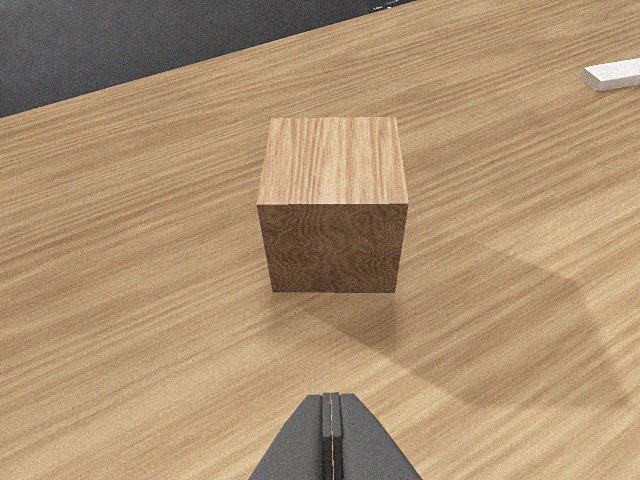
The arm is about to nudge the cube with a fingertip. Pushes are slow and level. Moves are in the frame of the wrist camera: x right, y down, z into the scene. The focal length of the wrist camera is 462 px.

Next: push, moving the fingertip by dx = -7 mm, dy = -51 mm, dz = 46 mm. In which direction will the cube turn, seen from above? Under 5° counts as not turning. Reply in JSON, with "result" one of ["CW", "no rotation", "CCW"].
{"result": "CW"}

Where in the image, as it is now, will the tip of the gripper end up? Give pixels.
(310, 245)

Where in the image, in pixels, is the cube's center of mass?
(333, 206)
